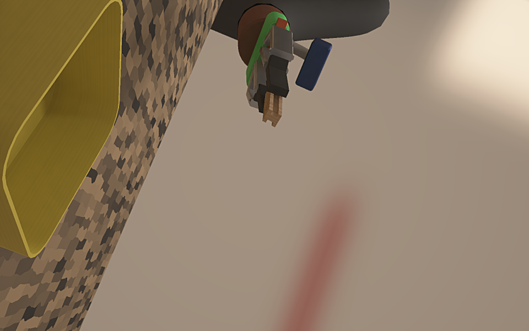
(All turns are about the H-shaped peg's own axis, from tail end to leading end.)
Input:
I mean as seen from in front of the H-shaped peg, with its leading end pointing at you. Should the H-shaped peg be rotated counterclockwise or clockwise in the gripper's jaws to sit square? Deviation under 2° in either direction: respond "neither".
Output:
Counterclockwise

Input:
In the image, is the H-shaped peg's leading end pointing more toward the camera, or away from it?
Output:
Toward
